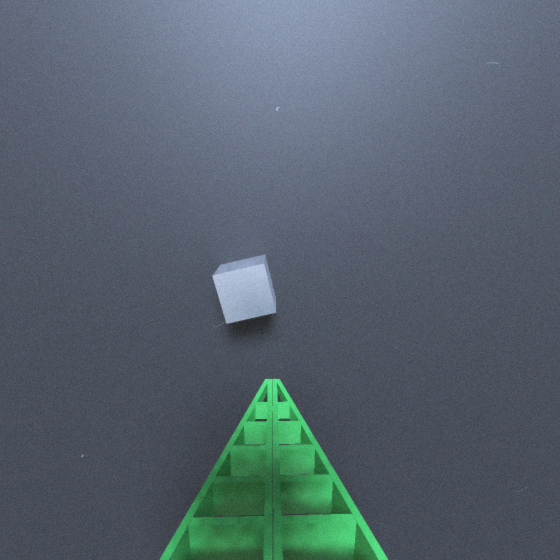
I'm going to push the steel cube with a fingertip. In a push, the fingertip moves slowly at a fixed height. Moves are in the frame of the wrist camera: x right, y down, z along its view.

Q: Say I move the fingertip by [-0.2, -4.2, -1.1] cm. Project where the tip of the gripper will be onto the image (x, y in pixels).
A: [267, 300]

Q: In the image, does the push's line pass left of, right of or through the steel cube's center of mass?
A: Right of it

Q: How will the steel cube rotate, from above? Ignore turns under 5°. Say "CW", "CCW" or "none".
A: CCW
